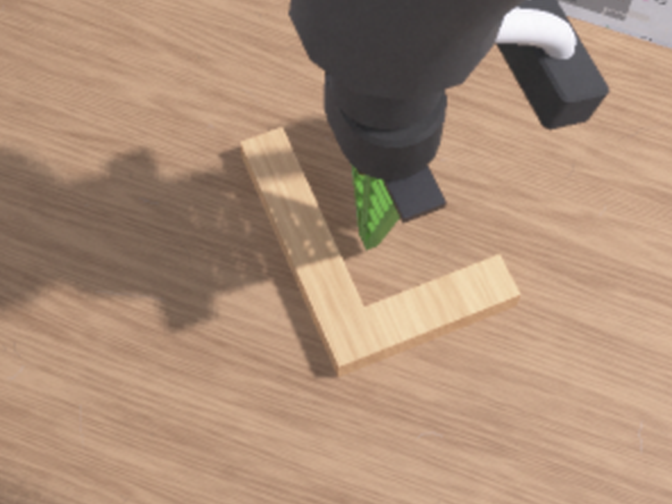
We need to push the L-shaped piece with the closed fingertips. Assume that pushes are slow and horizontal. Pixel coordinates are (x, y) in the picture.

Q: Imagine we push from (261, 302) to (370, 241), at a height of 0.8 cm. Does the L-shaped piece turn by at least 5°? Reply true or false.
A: true
